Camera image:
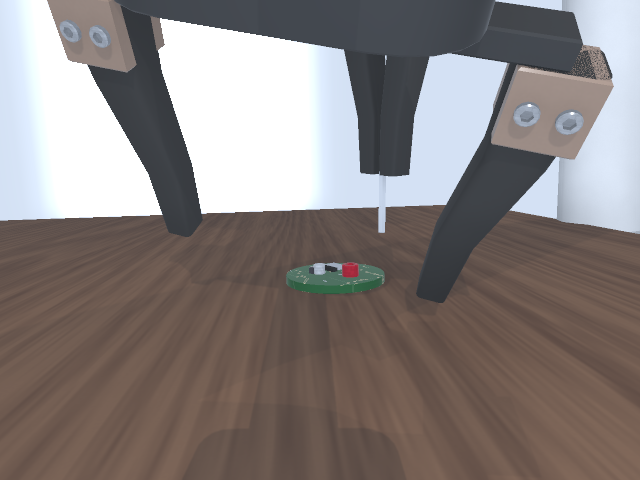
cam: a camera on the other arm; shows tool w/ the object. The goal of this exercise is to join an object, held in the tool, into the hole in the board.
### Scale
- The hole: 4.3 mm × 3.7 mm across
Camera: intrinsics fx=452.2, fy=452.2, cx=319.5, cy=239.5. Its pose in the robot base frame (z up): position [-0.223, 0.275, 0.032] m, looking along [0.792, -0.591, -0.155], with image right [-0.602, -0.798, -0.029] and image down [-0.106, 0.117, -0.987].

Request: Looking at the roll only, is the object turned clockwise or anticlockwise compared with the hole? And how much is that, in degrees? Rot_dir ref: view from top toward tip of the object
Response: Hard to tell from this view: probably between 3 deg clockwise and 58 deg anticlockwise. I'd look again from closer, or from another side.
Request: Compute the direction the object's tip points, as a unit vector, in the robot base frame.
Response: [0.08, -0.05, -1.00]
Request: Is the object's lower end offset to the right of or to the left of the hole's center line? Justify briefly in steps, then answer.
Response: Tip at (381, 232), hole at (350, 264)
Gap along the axis ≈ 12.1 mm
Pushed straight in, it lands at (381, 258)
Its miss has a component of 31.7 px to the right
Scale that way ≈ 2.25 px/mm
Offset = 31.7 / 2.25 = 14.1 mm
Final answer: right
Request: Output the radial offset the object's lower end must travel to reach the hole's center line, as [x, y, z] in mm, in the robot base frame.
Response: [1.0, 18.2, 0.0]
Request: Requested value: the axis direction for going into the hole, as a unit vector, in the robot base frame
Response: [0.00, 0.00, -1.00]
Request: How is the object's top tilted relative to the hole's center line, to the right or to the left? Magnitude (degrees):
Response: right, 1 deg
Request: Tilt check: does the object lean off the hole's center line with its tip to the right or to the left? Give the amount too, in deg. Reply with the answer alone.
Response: left, 1 deg
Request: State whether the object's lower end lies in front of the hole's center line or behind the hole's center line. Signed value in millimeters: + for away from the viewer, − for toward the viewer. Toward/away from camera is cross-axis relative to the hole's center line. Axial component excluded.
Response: +11.6
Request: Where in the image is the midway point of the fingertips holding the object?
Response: (384, 173)
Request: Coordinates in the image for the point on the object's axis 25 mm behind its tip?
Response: (382, 177)
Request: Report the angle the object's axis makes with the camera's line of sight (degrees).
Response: 76 deg
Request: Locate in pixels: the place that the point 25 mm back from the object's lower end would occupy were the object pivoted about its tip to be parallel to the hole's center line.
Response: (381, 176)
